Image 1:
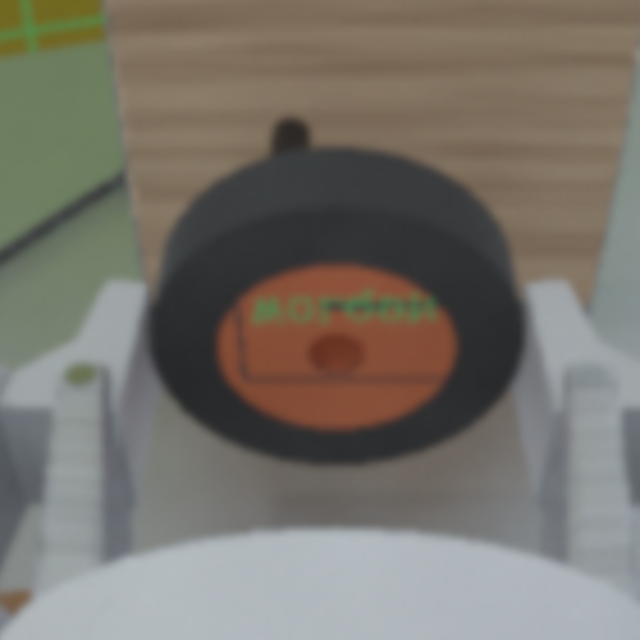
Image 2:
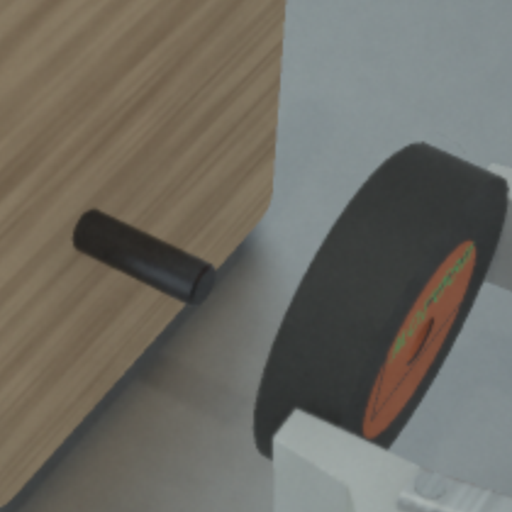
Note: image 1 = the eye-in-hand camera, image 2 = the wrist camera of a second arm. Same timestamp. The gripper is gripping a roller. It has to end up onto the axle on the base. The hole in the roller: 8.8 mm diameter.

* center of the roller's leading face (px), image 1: (336, 288)
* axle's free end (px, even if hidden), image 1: (286, 210)
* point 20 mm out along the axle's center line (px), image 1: (281, 284)
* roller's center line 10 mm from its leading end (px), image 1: (336, 332)
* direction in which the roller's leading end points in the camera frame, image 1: [0.01, -0.61, 0.79]
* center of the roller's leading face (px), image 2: (342, 303)
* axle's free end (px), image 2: (204, 286)
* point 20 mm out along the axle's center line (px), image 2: (307, 336)
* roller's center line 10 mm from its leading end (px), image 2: (396, 329)
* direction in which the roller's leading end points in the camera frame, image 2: [-0.81, -0.48, 0.34]
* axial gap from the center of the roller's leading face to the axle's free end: 21.4 mm
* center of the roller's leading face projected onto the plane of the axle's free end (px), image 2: (233, 252)
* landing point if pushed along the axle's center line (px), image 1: (336, 207)

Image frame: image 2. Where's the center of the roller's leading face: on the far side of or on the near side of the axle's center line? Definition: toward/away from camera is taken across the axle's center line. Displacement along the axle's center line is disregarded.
far side

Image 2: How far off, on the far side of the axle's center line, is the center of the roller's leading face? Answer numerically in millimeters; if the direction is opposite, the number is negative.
5.2

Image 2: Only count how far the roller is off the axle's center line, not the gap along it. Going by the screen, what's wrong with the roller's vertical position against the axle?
It's high

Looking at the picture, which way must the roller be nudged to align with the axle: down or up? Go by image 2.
Down

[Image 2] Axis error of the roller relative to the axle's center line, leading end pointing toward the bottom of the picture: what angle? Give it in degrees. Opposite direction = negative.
-1

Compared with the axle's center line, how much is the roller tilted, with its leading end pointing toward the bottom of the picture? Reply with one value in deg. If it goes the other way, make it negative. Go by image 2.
-1

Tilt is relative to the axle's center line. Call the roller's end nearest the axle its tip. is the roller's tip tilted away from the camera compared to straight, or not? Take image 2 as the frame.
no

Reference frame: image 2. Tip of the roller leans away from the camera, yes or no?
No

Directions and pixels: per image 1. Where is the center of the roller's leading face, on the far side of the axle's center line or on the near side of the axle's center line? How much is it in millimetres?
0.9 mm to the near side

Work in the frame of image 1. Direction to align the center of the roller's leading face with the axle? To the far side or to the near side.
far side
